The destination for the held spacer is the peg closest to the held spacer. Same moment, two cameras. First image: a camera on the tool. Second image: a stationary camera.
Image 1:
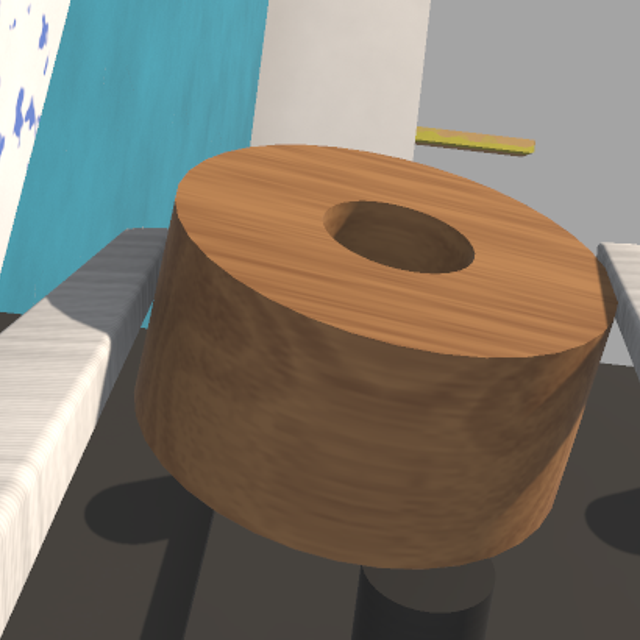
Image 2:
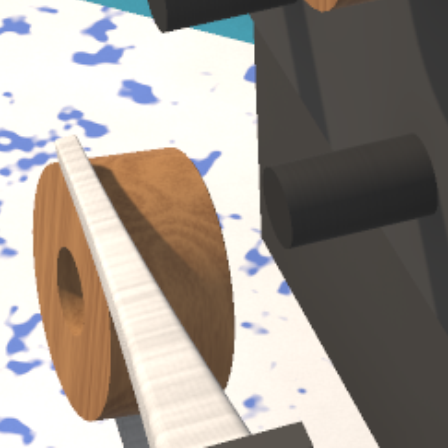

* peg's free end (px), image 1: (428, 565)
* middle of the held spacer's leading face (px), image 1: (348, 422)
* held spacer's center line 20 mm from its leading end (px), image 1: (394, 251)
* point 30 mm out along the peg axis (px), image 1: (465, 315)
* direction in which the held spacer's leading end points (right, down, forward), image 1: [-0.24, 0.93, 0.28]
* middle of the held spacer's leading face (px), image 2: (190, 274)
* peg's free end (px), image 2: (277, 207)
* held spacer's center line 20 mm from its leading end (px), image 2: (80, 290)
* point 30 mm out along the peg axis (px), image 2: (111, 246)
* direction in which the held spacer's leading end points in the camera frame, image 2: [0.97, -0.11, 0.19]
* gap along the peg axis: 16.3 mm
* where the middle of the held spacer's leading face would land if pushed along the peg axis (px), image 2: (278, 253)
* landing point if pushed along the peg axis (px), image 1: (332, 554)
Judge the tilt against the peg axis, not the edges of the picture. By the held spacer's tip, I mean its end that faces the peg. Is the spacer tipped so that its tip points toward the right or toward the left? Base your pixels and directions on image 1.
Its tip points toward the left.
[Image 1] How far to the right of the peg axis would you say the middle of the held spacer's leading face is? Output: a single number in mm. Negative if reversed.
-10.5
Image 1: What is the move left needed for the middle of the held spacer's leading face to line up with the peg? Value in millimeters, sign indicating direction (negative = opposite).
-10.5
